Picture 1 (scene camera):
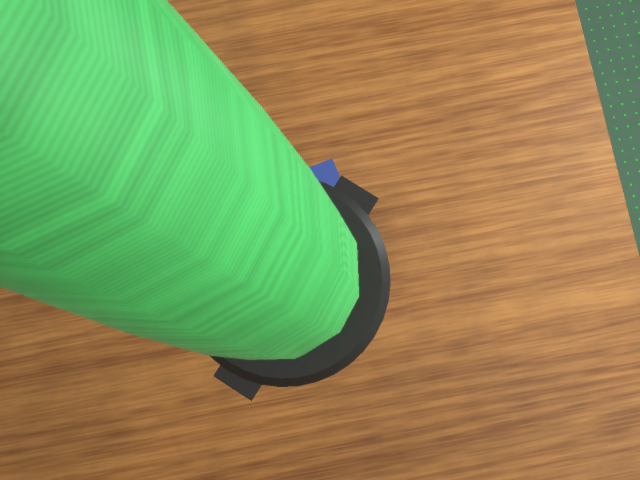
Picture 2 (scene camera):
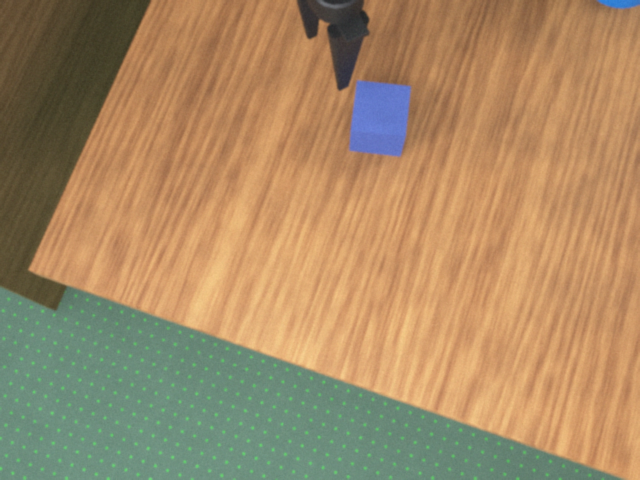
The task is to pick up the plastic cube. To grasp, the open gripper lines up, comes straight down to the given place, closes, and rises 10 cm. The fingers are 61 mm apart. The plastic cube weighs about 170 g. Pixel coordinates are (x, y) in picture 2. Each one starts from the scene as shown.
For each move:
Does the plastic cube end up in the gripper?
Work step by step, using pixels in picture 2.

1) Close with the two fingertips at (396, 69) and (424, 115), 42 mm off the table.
Way in: clear.
The fingers overlap it by 15 mm from their tips.
They only catch its edge, so the first finger pushes it aside.
Answer: No.

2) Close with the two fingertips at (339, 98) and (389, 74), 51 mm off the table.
Way in: clear.
The fingers overlap it by 6 mm from their tips.
They meet a corner or a slope.
That's too steep for friction to hold.
Answer: No.
